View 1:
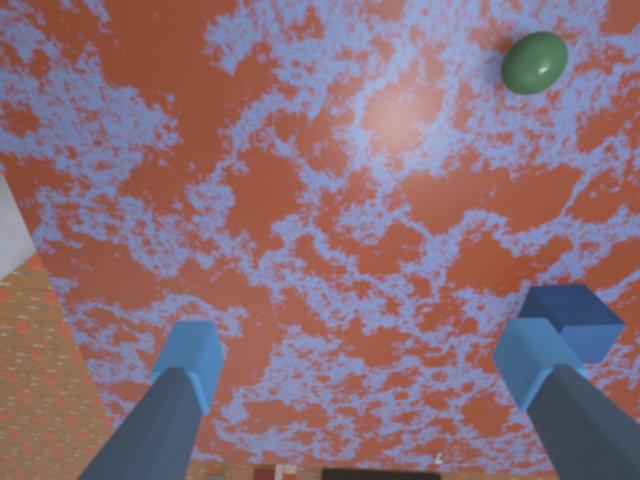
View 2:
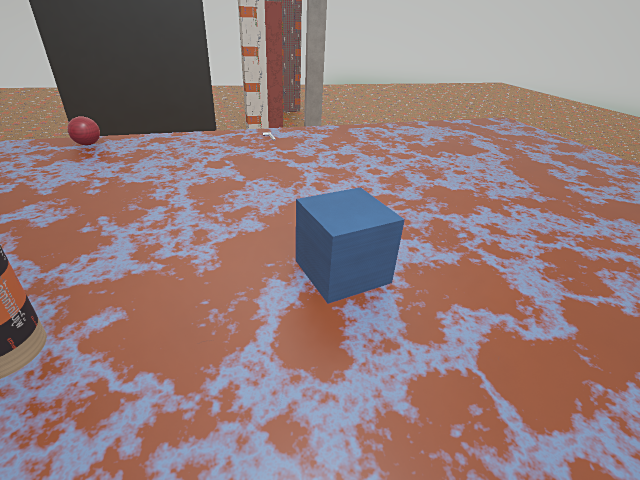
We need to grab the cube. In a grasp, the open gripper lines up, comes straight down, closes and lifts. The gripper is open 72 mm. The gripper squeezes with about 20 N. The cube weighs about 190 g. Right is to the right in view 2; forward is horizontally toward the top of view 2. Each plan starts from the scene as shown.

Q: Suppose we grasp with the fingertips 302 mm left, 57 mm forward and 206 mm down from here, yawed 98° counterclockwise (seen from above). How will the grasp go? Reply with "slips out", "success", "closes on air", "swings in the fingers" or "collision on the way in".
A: collision on the way in

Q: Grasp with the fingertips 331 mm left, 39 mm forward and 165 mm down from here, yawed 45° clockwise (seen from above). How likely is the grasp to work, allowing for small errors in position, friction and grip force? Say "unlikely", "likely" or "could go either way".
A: unlikely

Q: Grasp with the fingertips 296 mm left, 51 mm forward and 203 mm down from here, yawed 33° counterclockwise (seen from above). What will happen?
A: It slips out as the fingers close.

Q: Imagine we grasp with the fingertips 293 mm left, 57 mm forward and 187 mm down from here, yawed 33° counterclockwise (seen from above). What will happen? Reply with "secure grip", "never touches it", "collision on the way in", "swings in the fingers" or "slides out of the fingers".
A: slides out of the fingers

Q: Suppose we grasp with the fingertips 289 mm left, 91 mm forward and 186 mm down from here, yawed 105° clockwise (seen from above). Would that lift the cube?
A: No.

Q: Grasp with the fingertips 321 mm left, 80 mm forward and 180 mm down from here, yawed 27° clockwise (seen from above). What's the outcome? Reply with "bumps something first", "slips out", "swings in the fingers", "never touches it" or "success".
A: bumps something first
